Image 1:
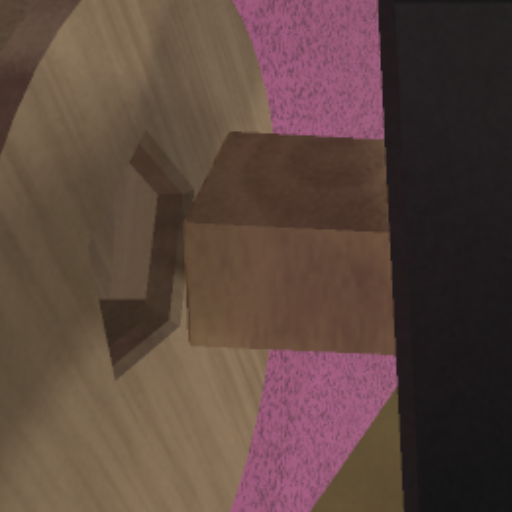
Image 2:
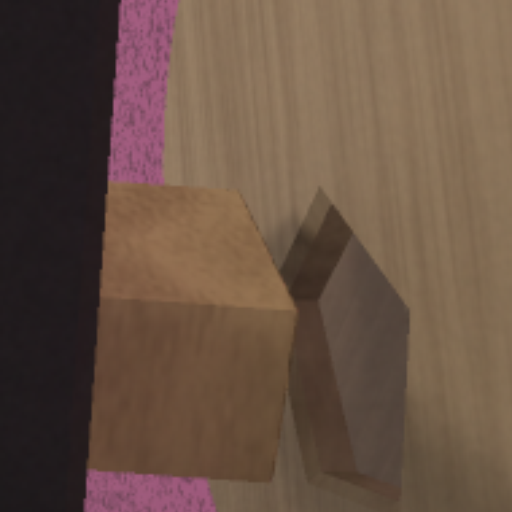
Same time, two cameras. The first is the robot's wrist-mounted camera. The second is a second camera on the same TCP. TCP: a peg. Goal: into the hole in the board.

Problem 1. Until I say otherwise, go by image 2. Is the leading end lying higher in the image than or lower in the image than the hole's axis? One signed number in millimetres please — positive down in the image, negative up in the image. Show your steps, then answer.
Leading end at (240, 338), hole at (336, 355)
Gap along the axis ≈ 6.7 mm
Pushed straight in, it lands at (320, 338)
Its miss has a component of 17.7 px up in the image
Scale that way ≈ 12.53 px/mm
Offset = 17.7 / 12.53 = 1.4 mm
Answer: -1.4
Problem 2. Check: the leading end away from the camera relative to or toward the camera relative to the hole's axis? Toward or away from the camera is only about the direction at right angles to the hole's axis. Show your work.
Image 2: leading end at (240, 338), hole at (336, 355)
Image 1: leading end at (217, 239), hole at (148, 252)
Let g be the gap along the axis, d the offset away from image 2's camera, and s the offset downward in image 2
s ≈ -1.4 mm
In image 2 it looks 7.2 mm out along the axis: 0.92 g + 0.4 d = 7.2
In image 1 it looks -1.4 mm across the axis (down is positive): -0.82 d - 0.57 s = -1.4
Solving: g = 6.7 mm, d = 2.7 mm
Answer: away
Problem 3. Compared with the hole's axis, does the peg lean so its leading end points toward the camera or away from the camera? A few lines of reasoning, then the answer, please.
If it were straight, the peg would be seen about 70° from end-on
It's seen about 68° from end-on
Its back end leans 70 - 68 = 2° toward the camera, so its leading end points away from the camera
Answer: away
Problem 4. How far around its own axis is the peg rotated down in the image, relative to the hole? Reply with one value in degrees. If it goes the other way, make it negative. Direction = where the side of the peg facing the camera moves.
5
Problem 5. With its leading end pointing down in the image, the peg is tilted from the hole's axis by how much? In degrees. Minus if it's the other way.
4
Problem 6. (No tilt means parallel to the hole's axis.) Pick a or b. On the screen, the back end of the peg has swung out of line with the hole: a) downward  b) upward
b
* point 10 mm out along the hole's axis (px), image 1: (237, 251)
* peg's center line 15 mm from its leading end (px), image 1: (348, 245)
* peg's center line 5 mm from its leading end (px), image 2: (181, 334)
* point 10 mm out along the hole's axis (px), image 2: (214, 355)
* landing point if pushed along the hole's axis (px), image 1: (159, 239)
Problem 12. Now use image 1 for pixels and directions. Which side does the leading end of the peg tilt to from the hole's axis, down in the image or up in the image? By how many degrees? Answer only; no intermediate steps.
up, 3°
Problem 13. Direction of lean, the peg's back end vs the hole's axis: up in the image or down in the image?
down
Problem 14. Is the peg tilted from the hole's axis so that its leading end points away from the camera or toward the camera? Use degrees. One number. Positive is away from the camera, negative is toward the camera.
-2
